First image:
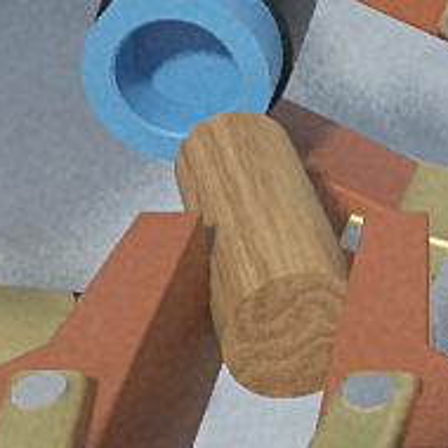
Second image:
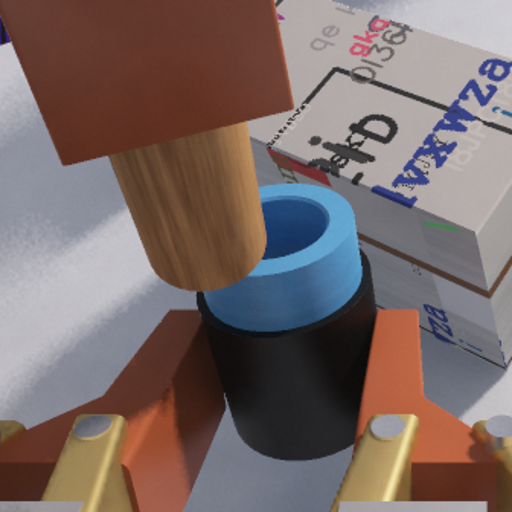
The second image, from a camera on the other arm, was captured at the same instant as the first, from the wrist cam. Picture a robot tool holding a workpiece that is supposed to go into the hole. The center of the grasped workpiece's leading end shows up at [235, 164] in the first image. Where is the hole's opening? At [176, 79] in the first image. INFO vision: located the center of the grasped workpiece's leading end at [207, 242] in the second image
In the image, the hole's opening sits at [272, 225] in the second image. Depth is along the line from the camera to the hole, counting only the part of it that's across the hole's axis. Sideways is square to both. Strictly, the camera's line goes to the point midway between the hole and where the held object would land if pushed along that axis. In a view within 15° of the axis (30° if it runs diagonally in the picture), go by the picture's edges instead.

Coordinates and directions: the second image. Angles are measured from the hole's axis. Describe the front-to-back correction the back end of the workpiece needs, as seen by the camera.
Leaning away from the camera

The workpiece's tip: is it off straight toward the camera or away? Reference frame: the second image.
Away, by 20°.

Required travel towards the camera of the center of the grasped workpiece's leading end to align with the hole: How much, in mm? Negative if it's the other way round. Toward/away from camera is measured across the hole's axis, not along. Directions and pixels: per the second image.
-9.0

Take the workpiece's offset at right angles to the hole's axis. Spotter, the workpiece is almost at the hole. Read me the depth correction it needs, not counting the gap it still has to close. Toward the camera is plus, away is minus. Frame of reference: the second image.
-9.0 mm
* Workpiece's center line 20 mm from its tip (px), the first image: [262, 237]
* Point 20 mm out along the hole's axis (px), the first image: [137, 147]
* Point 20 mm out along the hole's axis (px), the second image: [247, 111]
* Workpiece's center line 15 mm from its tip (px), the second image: [188, 174]
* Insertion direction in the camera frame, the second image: [0.05, 0.81, 0.58]
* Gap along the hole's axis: 5.4 mm
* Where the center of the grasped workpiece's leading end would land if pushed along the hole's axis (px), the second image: [216, 272]
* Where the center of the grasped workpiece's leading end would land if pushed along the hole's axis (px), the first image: [243, 146]

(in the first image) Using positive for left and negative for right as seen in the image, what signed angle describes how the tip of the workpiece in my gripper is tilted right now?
18°
